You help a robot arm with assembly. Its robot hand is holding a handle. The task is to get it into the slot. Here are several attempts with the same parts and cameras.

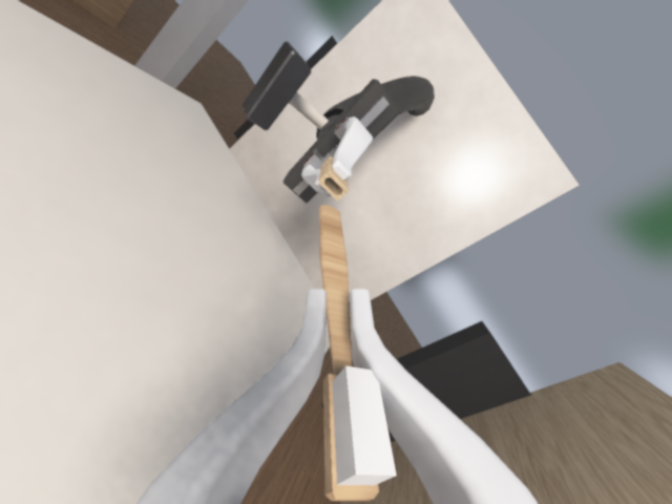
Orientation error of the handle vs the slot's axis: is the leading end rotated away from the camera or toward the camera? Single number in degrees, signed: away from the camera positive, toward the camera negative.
-3
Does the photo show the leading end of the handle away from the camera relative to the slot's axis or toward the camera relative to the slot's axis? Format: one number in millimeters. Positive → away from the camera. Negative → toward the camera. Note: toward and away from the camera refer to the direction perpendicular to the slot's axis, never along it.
1.6
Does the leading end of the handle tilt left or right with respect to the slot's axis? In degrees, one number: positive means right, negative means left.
-4
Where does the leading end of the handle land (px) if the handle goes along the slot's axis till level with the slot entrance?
(331, 188)

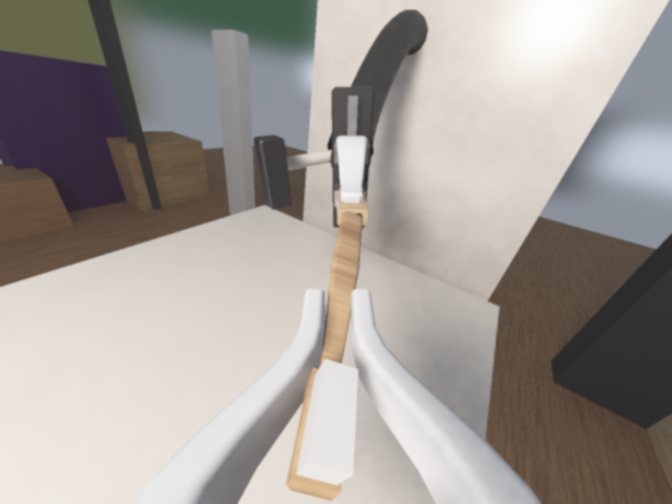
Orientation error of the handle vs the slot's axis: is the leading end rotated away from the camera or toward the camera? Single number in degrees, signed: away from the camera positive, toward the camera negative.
0
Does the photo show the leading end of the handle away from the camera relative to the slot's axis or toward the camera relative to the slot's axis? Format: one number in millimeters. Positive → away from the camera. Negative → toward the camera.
-9.8
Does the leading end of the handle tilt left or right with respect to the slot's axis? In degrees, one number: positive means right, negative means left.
4
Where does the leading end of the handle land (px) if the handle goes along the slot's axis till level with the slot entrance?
(352, 204)
